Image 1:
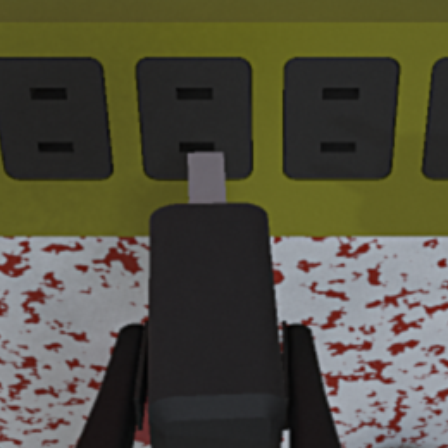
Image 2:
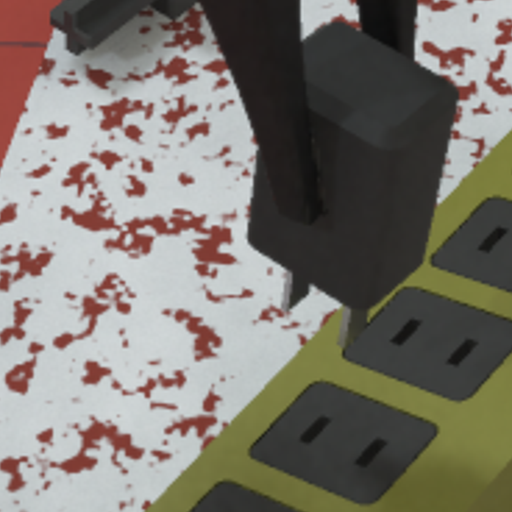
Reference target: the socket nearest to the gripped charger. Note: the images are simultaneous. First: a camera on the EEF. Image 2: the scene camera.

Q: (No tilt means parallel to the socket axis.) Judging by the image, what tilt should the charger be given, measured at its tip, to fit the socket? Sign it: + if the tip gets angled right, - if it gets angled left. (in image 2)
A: 13°
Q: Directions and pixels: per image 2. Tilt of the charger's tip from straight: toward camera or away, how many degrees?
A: Away, 7°
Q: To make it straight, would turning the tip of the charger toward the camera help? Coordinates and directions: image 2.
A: Yes
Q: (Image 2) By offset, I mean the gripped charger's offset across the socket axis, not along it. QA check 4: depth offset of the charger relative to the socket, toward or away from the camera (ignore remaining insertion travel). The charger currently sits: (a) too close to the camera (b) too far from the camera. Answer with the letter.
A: b
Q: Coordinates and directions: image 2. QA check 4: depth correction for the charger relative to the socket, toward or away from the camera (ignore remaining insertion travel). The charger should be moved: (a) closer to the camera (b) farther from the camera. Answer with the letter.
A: a
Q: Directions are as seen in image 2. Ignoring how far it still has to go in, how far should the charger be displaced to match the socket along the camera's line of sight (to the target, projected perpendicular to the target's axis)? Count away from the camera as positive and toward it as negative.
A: -4.3 mm
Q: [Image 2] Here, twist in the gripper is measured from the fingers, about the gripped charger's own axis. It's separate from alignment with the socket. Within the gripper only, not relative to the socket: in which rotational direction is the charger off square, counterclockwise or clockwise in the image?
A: Clockwise
